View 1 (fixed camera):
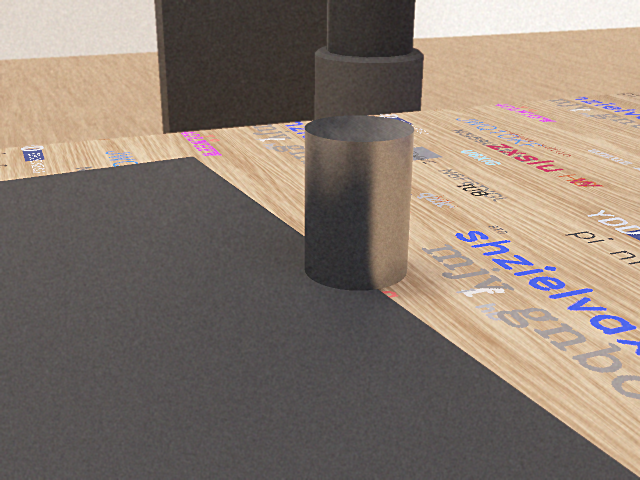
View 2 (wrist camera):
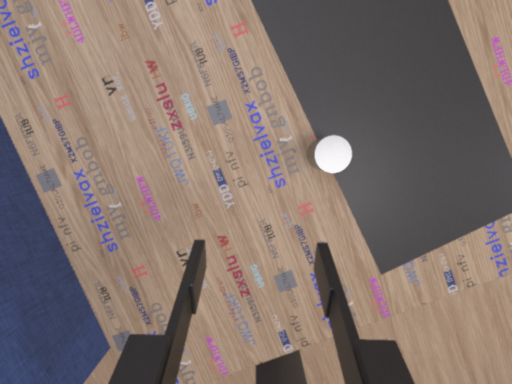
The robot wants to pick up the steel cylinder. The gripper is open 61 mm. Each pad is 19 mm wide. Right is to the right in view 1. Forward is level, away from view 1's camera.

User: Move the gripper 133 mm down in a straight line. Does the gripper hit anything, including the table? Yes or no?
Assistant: No
